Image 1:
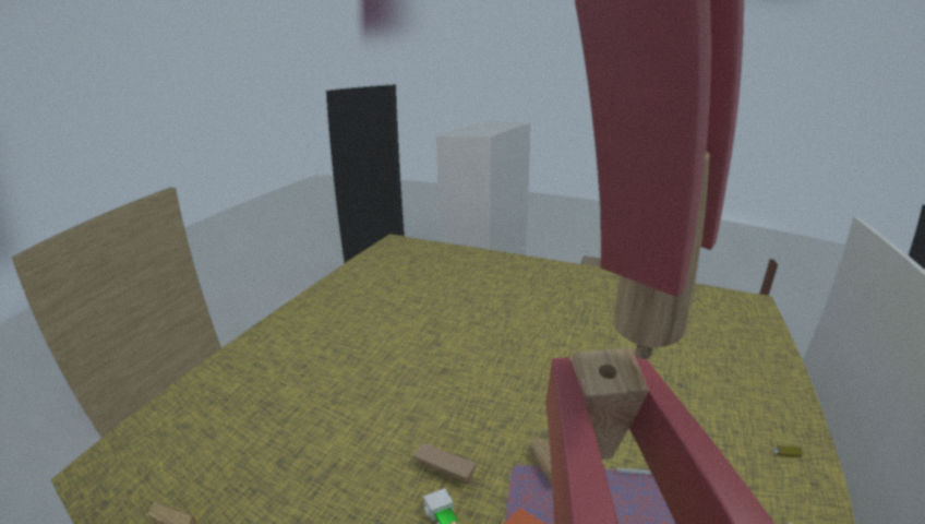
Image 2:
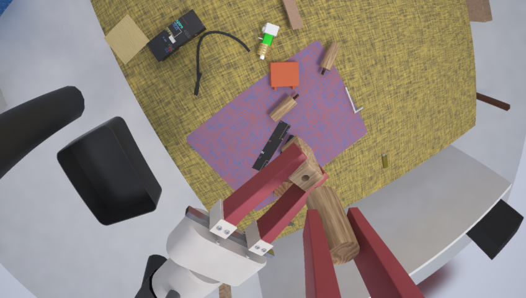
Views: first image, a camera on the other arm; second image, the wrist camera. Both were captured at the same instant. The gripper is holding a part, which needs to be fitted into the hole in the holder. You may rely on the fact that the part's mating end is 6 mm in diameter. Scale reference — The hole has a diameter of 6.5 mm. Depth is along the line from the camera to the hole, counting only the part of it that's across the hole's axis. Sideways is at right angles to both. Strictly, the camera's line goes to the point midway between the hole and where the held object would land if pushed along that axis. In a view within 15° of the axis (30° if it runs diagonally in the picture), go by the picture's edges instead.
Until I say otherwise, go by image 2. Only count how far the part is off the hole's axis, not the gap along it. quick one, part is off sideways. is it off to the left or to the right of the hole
to the right
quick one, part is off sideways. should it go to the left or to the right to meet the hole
to the left
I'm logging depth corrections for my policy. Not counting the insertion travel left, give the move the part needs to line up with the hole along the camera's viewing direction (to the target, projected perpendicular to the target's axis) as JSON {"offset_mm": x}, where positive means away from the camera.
{"offset_mm": -10.1}
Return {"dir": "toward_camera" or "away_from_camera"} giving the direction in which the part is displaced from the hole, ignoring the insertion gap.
{"dir": "away_from_camera"}
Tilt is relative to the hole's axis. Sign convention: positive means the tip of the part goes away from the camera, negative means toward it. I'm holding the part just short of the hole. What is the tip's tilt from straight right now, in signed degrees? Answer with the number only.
8
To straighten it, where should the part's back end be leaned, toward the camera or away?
It should be leaned away from the camera.
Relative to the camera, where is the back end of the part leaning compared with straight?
Toward the camera
